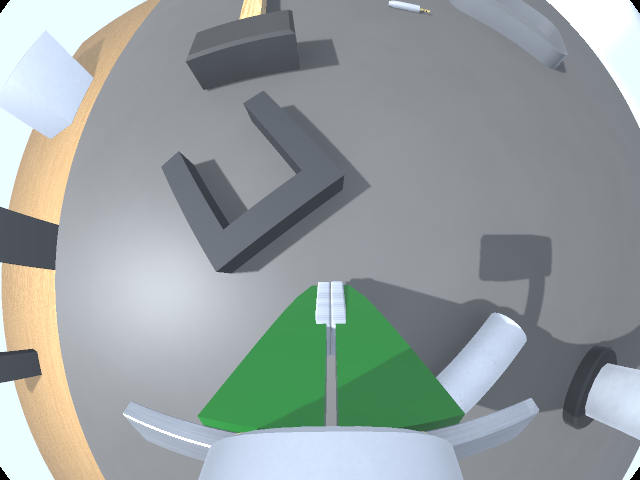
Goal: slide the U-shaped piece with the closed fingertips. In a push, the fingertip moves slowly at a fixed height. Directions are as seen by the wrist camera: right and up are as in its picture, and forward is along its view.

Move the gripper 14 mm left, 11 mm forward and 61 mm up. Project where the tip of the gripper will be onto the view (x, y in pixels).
(304, 179)

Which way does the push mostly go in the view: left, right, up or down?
up

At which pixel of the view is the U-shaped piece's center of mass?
(251, 183)

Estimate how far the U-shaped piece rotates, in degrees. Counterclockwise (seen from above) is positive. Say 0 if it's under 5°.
17

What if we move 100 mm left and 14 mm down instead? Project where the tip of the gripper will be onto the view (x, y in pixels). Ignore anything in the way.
(162, 309)
